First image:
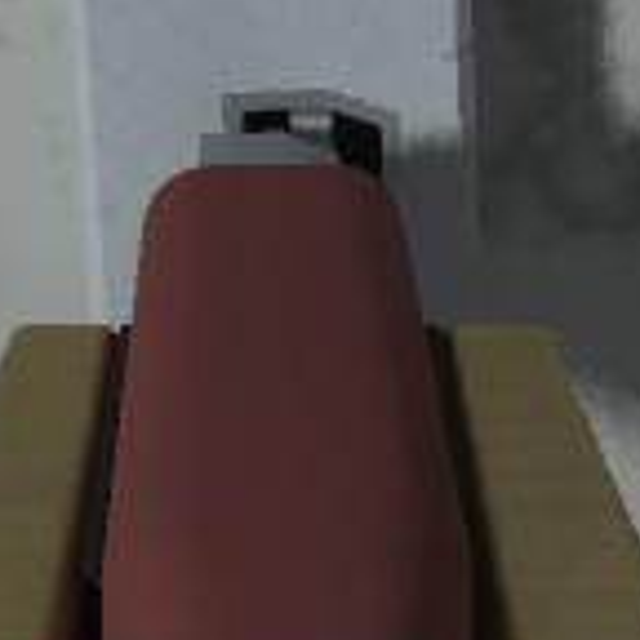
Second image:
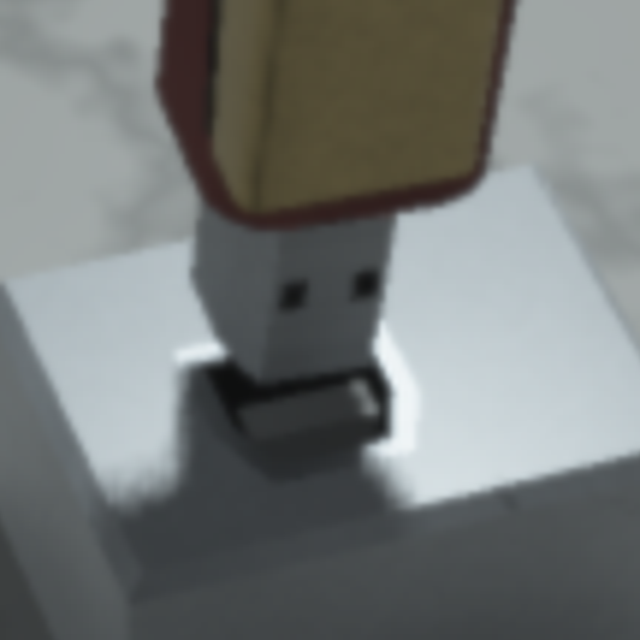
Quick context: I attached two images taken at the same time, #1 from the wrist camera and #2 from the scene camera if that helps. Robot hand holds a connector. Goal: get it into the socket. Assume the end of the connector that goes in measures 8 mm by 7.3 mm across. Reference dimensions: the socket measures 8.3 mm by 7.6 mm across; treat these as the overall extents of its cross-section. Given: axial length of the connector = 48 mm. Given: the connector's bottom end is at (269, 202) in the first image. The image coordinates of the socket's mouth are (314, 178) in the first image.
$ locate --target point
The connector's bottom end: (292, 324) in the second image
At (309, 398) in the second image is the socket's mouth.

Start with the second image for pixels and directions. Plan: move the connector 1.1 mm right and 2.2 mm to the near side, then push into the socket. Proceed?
Not yet. Swing the connector's rear end 3° left, pivoting on its tip. Twist it 3° counterclockwise, as seen from its rear end. Then make that move, and slide it straight in.
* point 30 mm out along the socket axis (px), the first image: (326, 484)
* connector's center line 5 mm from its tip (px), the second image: (303, 246)
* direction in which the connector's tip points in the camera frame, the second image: [-0.09, 0.59, 0.81]
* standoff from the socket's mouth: 2.6 mm
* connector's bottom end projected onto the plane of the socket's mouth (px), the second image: (289, 364)
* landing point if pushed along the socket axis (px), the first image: (269, 182)
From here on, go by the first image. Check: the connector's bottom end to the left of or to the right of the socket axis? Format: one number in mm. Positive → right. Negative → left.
-2.4
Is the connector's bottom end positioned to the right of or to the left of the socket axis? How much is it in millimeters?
left, 2.4 mm
